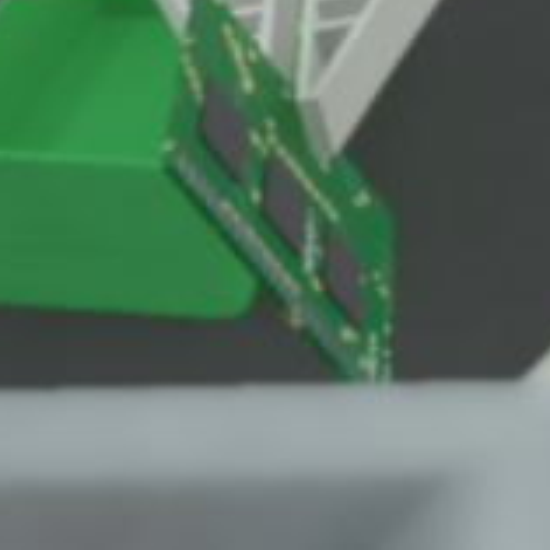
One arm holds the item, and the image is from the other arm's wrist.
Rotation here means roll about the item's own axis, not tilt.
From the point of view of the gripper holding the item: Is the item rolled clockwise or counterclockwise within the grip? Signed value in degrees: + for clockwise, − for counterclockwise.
19
